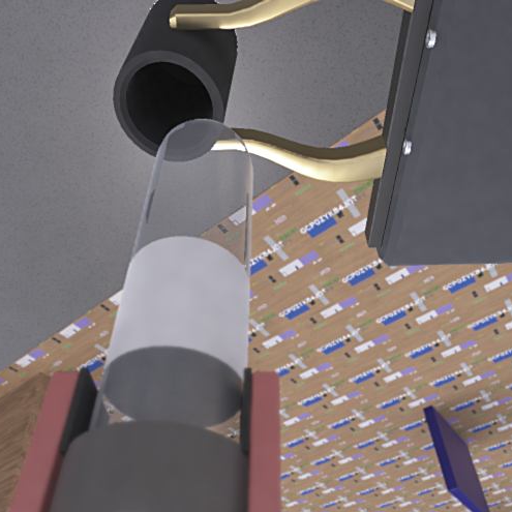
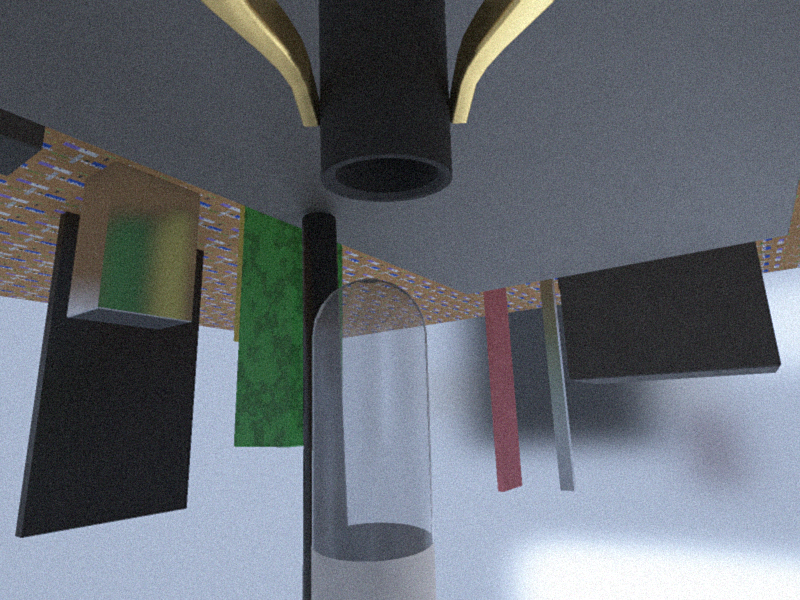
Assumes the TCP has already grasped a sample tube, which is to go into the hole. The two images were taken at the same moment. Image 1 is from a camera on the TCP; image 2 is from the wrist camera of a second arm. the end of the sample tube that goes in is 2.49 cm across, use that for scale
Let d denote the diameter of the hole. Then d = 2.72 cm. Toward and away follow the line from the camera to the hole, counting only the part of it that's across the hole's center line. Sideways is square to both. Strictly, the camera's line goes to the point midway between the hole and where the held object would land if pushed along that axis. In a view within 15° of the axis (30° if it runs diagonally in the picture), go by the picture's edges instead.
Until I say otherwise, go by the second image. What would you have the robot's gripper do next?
Tilt the sample tube's tail end 3° away from the viewer, pivoting on its tip. Move the sample tube 4.9 mm to the right and 15.9 mm away from the viewer. Then guide it straight in.
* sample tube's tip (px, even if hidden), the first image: (208, 147)
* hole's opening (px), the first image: (169, 110)
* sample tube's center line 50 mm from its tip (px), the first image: (191, 271)
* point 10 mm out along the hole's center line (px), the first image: (163, 127)
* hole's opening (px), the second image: (386, 181)
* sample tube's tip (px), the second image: (369, 280)
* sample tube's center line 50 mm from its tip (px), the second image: (373, 517)
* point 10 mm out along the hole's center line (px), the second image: (387, 218)
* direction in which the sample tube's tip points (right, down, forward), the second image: [-0.03, -0.99, 0.17]
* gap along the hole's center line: 29.0 mm
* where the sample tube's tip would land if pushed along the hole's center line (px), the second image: (366, 156)
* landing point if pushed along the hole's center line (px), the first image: (219, 97)
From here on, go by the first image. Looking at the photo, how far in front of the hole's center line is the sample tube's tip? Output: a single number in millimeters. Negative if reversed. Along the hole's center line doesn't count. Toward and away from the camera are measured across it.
10.2
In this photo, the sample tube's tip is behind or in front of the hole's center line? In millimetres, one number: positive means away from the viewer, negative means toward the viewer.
-10.2
